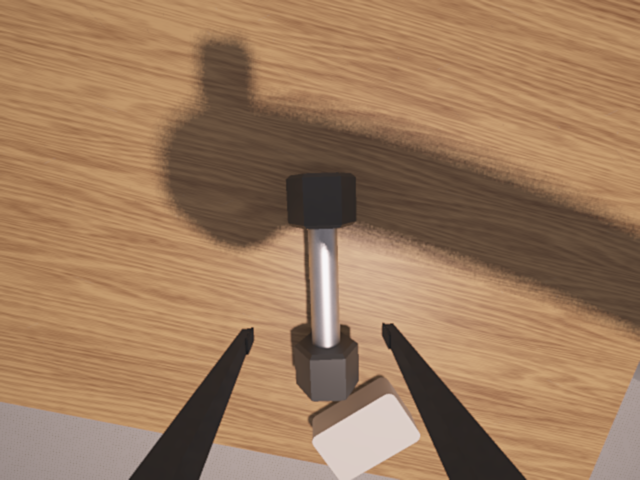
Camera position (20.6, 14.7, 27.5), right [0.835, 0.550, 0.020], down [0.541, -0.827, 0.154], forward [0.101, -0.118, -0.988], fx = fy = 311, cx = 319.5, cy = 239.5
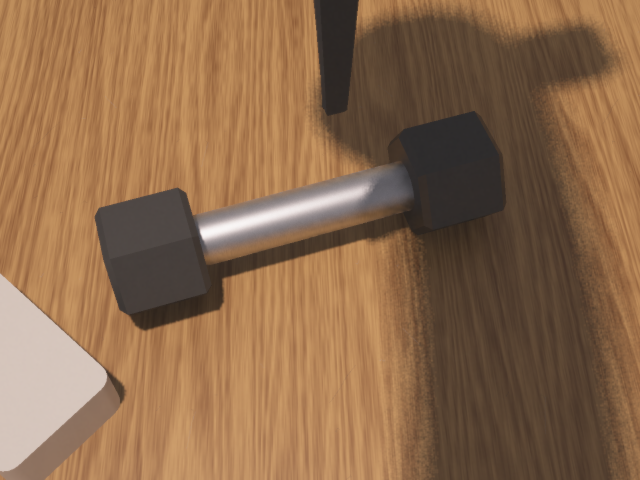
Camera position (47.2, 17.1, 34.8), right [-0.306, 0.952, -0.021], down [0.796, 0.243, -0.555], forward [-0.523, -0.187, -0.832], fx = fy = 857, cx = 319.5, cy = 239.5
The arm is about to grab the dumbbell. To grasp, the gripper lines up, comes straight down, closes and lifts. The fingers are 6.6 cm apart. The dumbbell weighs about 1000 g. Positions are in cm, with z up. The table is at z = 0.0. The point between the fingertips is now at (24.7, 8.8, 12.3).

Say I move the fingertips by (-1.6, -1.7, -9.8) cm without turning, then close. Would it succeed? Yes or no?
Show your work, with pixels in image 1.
Open fingertips: (249, 285) and (329, 283)
Their height above the table: 2.4 cm
Way in: a finger hits the dumbbell at (330, 291).
Answer: No

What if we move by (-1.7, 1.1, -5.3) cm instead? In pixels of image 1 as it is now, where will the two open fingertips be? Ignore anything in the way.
(256, 272) and (353, 269)

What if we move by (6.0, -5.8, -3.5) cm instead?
(295, 424) and (394, 420)

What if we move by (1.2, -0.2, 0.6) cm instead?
(271, 354) and (402, 350)

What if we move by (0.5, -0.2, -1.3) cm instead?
(265, 329) and (382, 325)

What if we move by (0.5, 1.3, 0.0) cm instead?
(275, 318) and (403, 313)

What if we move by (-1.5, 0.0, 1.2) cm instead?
(221, 327) and (360, 323)

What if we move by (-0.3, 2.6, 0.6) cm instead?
(275, 294) and (410, 289)
